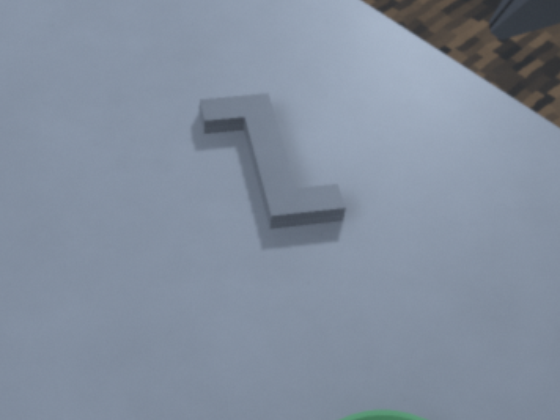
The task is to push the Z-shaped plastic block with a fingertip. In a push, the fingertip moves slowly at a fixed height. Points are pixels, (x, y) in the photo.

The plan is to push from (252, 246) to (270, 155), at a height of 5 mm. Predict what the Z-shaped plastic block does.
It slides, and turns counterclockwise by about 10° (seen from above).
